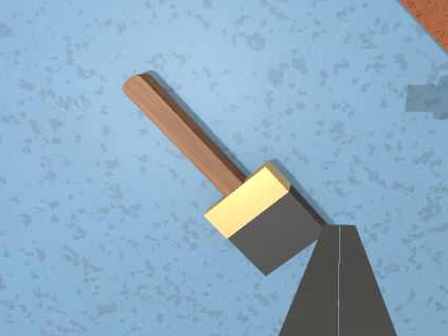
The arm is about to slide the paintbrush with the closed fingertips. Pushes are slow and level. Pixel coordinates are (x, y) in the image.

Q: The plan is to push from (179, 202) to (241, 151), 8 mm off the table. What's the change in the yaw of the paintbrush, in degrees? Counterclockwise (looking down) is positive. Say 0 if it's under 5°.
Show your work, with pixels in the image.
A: In the image, it goes mostly right.
The center of mass is at (240, 191).
The push's line passes above the center of mass.
Pushing right, above the center of mass, turns it clockwise.
Answer: -29
